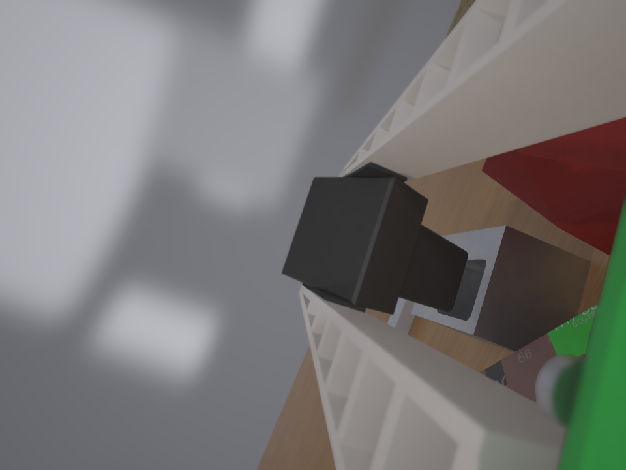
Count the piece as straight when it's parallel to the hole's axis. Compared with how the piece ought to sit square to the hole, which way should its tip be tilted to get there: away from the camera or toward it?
Toward it
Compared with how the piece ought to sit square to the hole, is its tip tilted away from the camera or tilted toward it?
Away from the camera
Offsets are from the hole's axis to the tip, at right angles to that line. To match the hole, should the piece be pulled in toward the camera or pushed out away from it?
Pushed out
